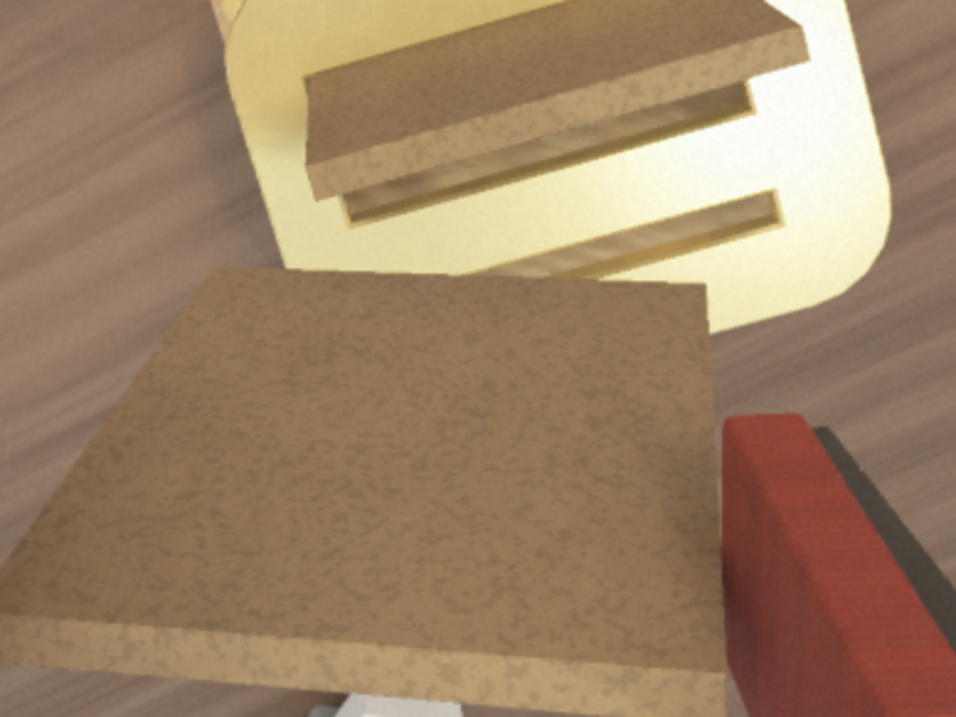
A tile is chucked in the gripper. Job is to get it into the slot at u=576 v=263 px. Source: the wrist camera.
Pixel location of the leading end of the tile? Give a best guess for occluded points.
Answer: (453, 290)

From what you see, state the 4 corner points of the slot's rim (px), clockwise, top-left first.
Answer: (374, 302), (773, 191), (781, 224), (384, 334)

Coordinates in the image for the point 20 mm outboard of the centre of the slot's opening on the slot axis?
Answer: (600, 315)

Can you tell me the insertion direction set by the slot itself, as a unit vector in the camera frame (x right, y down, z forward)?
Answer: [0.01, -0.19, 0.98]

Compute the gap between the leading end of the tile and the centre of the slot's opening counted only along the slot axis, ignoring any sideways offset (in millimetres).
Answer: 39 mm

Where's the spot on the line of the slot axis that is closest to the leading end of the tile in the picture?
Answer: (626, 375)

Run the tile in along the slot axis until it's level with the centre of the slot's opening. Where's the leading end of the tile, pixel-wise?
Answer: (432, 192)

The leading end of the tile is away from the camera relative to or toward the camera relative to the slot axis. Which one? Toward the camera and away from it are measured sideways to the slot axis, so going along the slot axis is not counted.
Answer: toward

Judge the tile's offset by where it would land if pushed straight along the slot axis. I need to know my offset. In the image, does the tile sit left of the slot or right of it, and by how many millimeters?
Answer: Left of it, 16 mm

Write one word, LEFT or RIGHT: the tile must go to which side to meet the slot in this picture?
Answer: RIGHT

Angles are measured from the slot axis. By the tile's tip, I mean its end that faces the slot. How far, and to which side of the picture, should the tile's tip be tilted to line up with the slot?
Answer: 12° to the left

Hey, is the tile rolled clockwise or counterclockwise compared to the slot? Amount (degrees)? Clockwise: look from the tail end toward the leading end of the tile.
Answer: clockwise, 14 deg

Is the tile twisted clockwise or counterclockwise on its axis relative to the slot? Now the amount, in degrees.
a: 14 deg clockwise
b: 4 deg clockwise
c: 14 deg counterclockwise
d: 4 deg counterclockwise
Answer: a

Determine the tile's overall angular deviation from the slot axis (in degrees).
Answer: 12 deg
